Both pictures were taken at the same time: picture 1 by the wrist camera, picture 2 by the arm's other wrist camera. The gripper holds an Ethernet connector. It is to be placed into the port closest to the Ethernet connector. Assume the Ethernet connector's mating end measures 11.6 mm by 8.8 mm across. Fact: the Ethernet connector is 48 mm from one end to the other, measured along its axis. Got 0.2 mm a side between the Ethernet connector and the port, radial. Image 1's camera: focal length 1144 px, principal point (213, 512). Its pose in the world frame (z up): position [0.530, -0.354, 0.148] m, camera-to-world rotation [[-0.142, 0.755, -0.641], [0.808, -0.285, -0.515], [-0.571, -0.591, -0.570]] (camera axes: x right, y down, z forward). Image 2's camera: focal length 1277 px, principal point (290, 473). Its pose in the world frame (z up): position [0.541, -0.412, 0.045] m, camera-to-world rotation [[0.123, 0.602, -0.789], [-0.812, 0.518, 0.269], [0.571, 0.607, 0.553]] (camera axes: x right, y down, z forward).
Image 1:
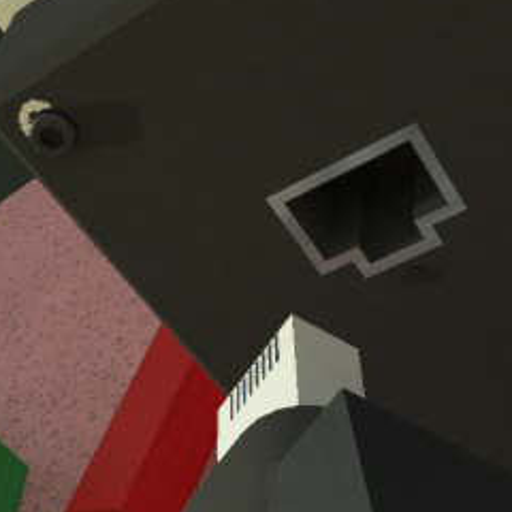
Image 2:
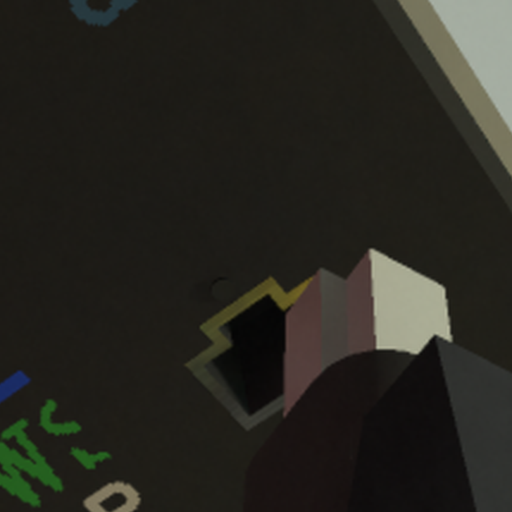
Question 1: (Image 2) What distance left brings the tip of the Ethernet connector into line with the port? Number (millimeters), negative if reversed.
7.3
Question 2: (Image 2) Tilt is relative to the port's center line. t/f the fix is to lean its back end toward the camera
true
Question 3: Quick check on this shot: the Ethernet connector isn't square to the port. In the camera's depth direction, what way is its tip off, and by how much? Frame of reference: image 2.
Toward the camera, 4.2°
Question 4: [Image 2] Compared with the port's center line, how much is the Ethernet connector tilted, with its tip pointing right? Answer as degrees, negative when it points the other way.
8.8
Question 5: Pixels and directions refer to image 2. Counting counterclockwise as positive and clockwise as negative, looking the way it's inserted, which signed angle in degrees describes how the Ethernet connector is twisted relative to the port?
24.4°
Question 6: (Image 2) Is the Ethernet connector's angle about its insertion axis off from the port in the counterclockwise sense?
Yes.
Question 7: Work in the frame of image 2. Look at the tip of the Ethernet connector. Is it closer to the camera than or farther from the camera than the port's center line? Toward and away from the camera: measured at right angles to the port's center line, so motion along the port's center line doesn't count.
Closer
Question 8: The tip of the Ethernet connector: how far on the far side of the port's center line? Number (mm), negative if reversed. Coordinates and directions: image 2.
-8.5
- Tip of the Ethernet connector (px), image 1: (286, 378)
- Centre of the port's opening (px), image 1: (365, 203)
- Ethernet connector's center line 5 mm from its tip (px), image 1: (288, 415)
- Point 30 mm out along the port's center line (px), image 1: (340, 459)
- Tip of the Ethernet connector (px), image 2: (364, 320)
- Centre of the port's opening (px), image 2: (281, 354)
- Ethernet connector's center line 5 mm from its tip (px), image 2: (366, 361)
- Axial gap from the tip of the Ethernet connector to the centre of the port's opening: 11.8 mm
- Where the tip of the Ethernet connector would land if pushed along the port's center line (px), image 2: (340, 248)
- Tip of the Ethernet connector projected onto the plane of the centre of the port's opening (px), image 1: (299, 291)
